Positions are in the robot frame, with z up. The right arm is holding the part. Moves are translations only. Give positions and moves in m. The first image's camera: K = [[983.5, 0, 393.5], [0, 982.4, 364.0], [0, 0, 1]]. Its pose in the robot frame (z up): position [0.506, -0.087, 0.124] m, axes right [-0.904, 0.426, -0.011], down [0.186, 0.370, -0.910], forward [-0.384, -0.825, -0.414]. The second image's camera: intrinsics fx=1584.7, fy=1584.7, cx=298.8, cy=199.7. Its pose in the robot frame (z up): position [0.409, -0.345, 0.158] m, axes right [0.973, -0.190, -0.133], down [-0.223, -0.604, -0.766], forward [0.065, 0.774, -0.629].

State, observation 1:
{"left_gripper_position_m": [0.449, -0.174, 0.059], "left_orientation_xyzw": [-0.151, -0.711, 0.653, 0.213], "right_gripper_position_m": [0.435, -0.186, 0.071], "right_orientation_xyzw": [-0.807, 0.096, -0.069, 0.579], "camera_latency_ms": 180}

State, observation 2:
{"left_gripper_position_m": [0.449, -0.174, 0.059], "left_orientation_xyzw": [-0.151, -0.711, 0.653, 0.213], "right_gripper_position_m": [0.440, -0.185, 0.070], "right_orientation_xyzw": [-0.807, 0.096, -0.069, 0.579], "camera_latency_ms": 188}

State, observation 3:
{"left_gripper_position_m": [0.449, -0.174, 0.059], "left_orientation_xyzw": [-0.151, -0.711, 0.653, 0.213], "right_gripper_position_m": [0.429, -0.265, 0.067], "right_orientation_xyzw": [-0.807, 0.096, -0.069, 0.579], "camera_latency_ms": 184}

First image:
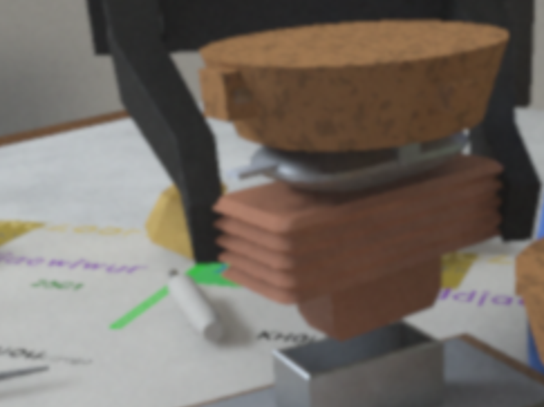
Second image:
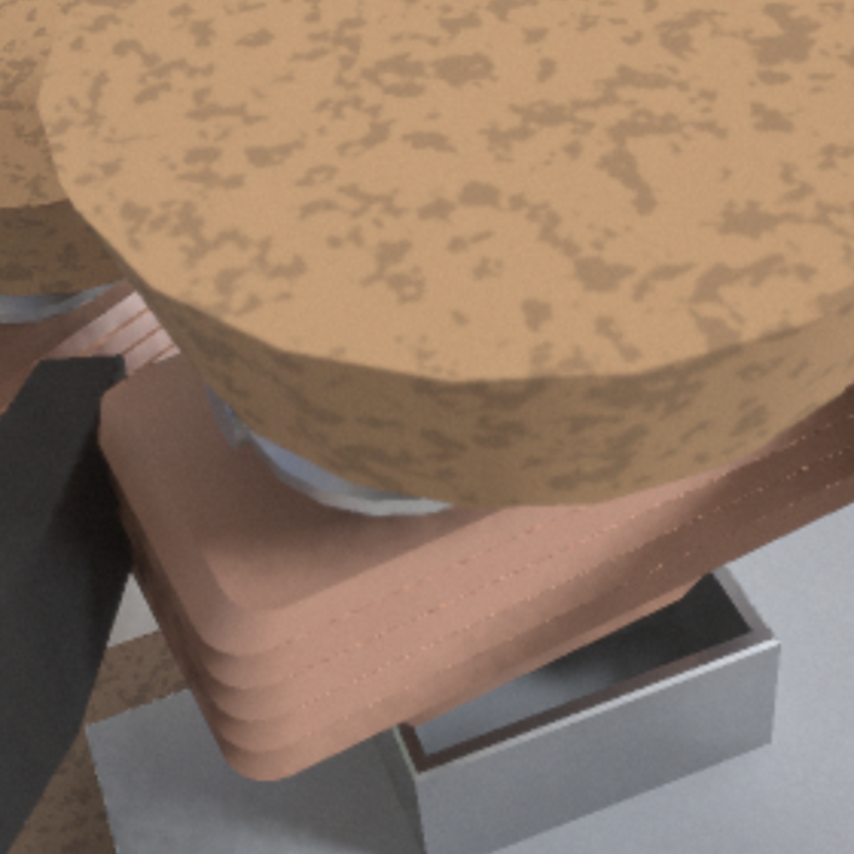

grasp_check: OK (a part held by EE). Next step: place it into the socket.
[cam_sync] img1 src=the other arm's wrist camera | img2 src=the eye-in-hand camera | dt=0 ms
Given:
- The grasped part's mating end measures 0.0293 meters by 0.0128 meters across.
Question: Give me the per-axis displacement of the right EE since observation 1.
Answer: [-0.006, -0.079, -0.004]
